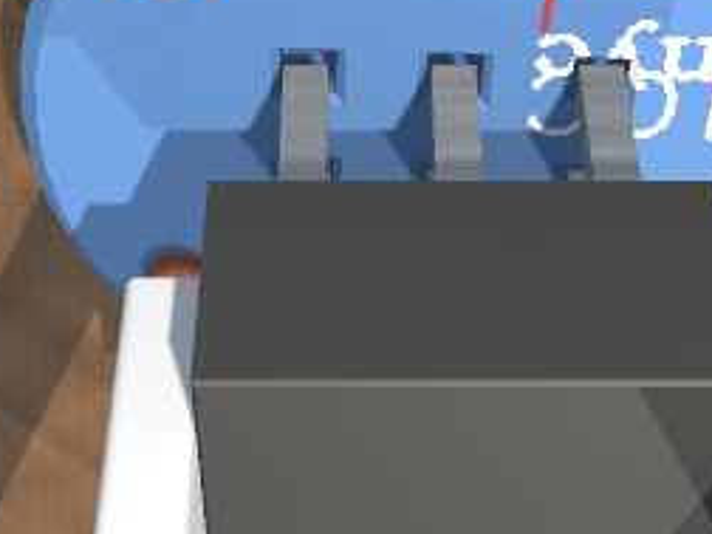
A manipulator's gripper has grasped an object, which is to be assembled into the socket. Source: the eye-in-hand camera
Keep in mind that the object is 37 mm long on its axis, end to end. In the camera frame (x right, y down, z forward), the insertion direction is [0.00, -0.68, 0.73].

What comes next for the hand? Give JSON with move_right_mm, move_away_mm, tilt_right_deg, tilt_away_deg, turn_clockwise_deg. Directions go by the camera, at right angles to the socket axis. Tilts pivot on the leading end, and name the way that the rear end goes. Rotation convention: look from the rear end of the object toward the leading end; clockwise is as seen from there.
{"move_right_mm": -0.1, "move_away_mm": 0.1, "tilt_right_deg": 0, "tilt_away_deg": 0, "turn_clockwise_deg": 2}
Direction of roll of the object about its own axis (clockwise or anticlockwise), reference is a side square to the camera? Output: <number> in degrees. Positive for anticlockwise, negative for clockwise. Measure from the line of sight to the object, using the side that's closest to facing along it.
-3.8
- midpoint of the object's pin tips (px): (450, 135)
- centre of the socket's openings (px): (449, 134)
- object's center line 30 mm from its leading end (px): (464, 417)
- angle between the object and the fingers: 0.0 degrees
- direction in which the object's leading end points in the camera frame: [0.00, -0.68, 0.73]
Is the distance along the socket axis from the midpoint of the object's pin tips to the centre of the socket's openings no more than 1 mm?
yes
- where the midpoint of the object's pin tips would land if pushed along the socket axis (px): (450, 133)
